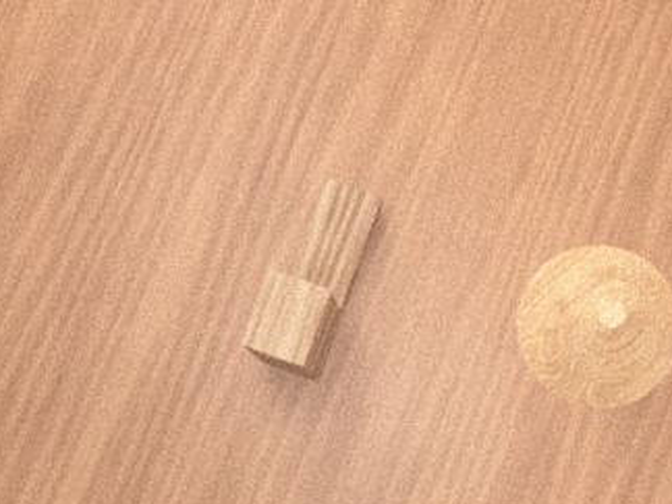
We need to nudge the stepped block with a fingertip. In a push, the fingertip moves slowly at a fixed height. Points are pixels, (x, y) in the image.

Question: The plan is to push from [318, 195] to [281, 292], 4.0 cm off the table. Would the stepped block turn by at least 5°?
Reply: Yes.
